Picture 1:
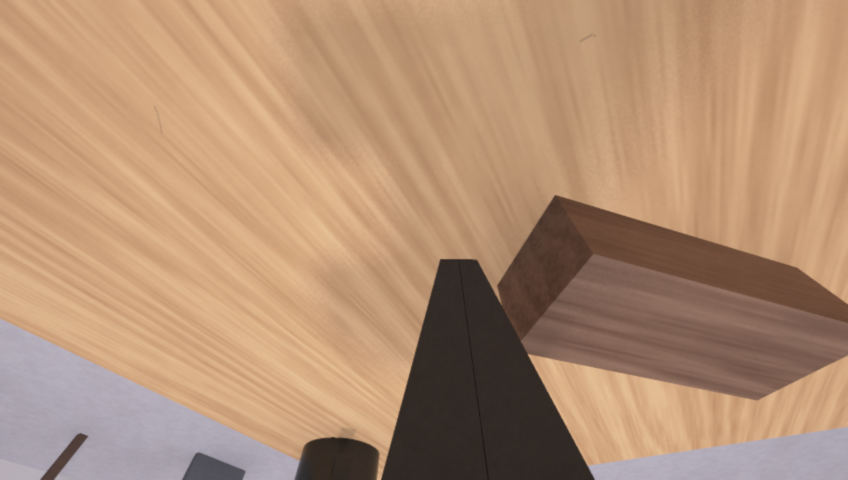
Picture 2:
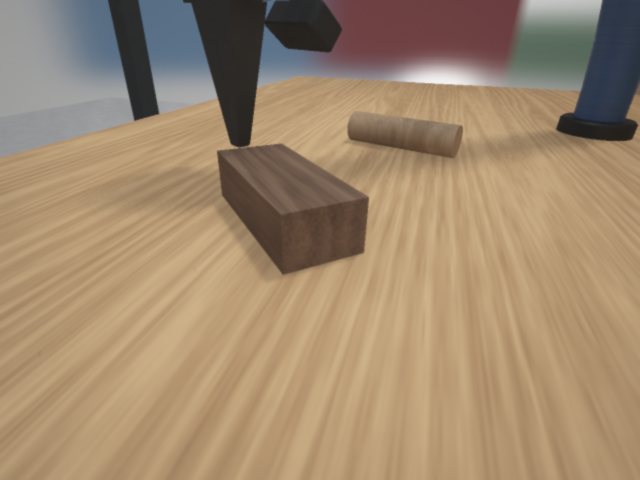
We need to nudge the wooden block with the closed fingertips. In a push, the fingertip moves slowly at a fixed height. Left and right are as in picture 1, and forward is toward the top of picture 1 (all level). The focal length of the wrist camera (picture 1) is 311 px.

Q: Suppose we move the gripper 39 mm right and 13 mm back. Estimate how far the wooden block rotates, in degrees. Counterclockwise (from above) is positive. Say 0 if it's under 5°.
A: 0
